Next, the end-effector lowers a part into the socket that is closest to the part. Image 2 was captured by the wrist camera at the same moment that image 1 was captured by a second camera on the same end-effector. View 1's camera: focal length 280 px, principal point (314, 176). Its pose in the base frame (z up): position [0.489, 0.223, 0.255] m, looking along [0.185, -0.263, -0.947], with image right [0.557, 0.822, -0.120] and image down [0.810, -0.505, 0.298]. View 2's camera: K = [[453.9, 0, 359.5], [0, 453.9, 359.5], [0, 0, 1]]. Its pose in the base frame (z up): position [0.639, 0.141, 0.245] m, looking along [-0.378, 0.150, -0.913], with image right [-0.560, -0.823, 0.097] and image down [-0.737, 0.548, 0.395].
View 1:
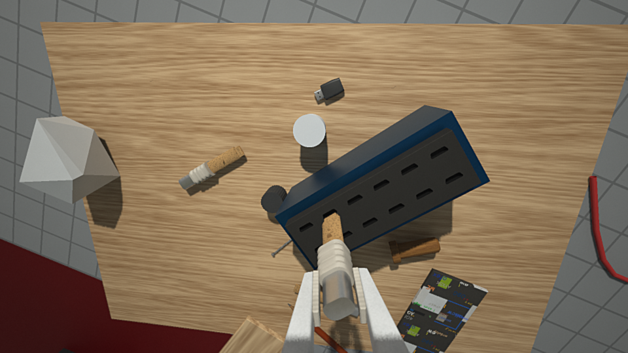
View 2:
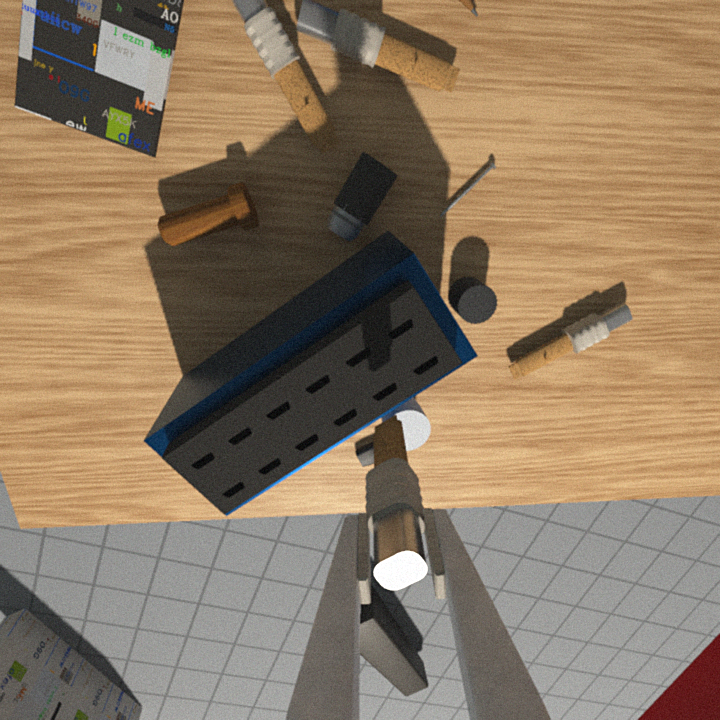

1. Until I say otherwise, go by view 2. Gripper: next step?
Tilt the part's rear end 5.1° to the right and 4.6° further from the camera, pivoting on its leading end. Move the part 3.1 mm to the right and 4.4 mm nearer to the camera. Then guide it straight in.
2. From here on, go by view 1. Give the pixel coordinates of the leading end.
(330, 217)
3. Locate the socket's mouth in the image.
(329, 213)
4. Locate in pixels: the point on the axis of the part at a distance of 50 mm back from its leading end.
(335, 269)
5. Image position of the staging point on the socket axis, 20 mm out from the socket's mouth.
(327, 227)
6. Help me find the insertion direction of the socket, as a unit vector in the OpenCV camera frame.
[0.12, -0.30, 0.95]
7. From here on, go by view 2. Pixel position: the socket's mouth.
(385, 392)
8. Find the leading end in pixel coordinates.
(386, 422)
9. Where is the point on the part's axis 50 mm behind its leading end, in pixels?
(394, 506)
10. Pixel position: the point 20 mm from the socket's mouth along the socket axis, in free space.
(393, 416)
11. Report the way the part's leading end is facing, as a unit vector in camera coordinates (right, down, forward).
[0.01, -0.35, 0.94]
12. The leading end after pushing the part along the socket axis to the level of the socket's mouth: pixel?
(381, 403)
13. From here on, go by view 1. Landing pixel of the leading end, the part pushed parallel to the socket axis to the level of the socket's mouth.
(332, 207)
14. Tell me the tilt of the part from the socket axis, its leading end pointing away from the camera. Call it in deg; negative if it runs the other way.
-2.2
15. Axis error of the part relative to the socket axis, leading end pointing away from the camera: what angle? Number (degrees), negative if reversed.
-2.2
